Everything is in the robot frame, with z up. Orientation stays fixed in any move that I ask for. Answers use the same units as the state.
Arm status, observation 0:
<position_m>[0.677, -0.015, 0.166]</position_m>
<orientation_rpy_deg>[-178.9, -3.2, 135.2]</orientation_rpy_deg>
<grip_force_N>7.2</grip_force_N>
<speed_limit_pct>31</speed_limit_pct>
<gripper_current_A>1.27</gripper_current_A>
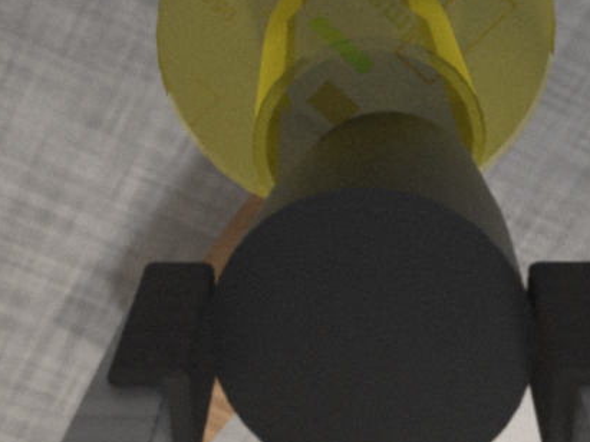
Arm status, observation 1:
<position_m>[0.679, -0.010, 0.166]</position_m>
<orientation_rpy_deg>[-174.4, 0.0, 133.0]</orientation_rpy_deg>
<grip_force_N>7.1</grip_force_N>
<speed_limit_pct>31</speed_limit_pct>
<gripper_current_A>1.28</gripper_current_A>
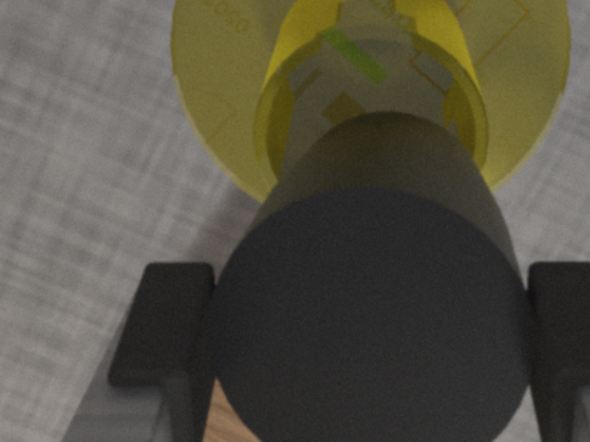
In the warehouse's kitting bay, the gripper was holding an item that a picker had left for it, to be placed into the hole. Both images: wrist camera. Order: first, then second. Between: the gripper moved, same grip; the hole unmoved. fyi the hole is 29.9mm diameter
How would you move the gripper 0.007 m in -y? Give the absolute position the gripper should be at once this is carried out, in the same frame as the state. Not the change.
[0.679, -0.017, 0.166]

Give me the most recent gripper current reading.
1.28 A

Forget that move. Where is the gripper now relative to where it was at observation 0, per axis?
[0.002, 0.005, 0.000]
